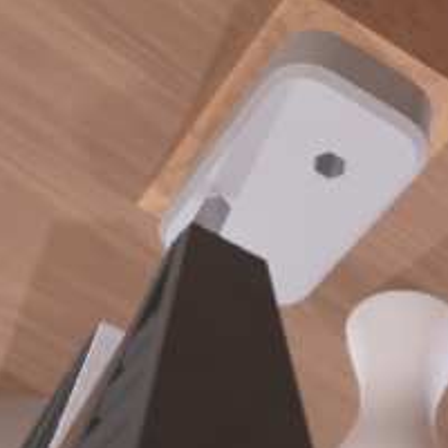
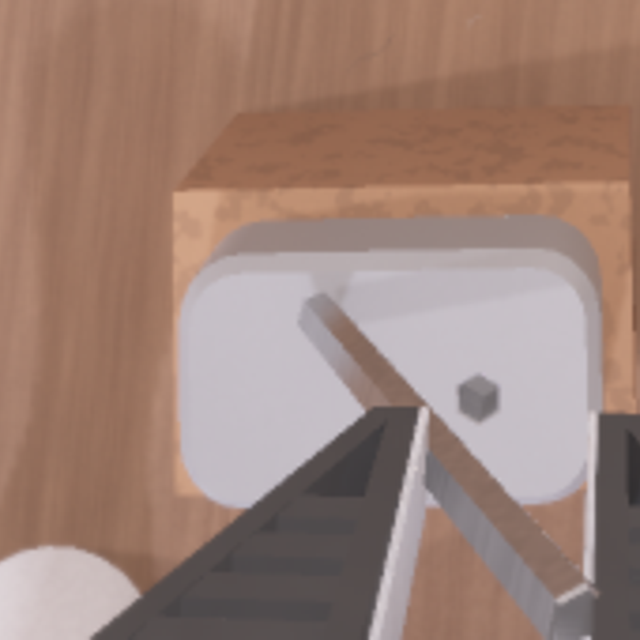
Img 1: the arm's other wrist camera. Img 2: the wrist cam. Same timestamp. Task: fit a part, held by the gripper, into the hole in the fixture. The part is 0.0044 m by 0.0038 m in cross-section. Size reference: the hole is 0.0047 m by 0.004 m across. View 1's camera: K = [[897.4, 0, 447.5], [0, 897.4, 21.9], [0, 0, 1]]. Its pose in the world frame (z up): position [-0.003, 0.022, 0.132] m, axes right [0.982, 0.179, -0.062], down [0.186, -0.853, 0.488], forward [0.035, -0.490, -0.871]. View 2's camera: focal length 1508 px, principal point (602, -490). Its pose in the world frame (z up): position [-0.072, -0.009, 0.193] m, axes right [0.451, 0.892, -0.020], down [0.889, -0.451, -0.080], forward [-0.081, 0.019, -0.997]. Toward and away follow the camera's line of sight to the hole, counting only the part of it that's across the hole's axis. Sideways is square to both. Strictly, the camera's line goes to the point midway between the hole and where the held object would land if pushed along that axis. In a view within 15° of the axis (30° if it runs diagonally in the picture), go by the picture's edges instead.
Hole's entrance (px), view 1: (329, 165)
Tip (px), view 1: (215, 209)
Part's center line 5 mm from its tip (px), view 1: (210, 220)
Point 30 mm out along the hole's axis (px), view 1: (279, 343)
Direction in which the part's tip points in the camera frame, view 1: [-0.10, -0.08, 0.99]
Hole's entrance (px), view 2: (478, 399)
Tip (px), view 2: (318, 314)
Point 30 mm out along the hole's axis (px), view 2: (440, 589)
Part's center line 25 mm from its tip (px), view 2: (388, 397)
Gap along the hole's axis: 1.0 mm
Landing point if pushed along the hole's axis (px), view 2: (320, 310)
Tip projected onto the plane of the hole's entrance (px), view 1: (217, 204)

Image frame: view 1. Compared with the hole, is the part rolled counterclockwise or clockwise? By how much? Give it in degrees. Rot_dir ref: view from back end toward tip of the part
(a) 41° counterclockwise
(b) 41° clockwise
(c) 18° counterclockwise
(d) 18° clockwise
d

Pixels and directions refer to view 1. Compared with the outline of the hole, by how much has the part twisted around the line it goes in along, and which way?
Clockwise, 18°.

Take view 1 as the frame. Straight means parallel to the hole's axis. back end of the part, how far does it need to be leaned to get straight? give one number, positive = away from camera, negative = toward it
+26°

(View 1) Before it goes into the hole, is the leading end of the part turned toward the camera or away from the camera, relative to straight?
away

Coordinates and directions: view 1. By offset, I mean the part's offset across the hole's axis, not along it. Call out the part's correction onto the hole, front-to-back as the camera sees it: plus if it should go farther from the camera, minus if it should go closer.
-12.9 mm

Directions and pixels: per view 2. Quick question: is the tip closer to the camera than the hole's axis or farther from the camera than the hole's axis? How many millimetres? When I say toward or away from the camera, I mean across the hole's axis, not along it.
3.0 mm closer

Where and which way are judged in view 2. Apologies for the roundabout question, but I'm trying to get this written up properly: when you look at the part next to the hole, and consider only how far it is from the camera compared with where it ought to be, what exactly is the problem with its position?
It's too close to the camera

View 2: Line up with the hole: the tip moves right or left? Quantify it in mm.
17.8 mm right

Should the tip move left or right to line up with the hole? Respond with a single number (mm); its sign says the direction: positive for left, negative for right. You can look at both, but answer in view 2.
-17.8
